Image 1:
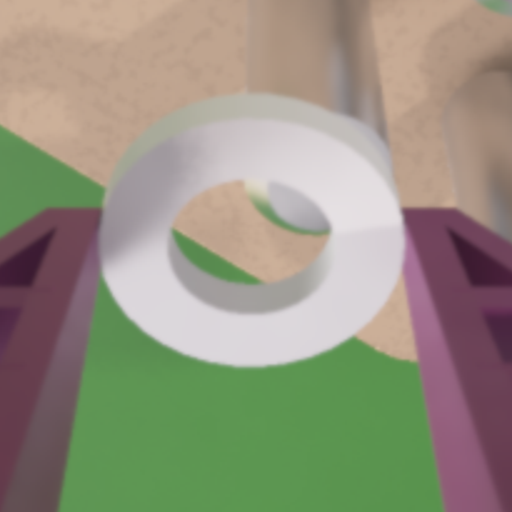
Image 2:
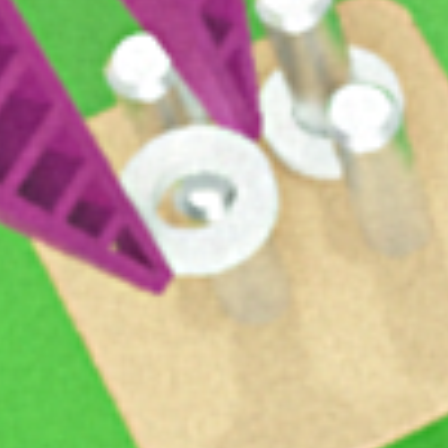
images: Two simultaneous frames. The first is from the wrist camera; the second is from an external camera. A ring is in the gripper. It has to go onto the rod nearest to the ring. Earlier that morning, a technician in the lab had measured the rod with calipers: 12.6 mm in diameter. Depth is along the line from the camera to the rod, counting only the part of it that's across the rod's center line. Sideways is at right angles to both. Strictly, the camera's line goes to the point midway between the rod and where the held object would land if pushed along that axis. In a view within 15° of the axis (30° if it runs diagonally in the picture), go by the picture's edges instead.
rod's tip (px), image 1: (319, 188)
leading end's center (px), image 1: (251, 219)
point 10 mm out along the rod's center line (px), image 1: (323, 262)
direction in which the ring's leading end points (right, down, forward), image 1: [0.00, -0.51, 0.86]
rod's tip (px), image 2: (208, 180)
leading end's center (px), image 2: (200, 207)
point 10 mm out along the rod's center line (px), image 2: (194, 146)
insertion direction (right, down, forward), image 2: [0.02, 0.42, 0.91]
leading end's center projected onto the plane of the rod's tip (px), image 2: (202, 212)
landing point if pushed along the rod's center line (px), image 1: (251, 208)
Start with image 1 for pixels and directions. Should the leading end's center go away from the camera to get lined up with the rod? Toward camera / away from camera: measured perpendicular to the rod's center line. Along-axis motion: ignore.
no
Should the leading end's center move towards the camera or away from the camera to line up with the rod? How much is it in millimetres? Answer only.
towards, 2 mm
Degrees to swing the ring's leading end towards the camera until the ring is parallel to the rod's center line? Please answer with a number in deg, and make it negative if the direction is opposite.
0
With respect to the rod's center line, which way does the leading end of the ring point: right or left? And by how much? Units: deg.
0 degrees
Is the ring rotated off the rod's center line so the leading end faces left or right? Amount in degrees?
0 degrees
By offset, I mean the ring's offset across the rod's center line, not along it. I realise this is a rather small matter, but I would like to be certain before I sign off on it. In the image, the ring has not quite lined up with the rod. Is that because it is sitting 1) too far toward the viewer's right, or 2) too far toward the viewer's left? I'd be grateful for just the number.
2
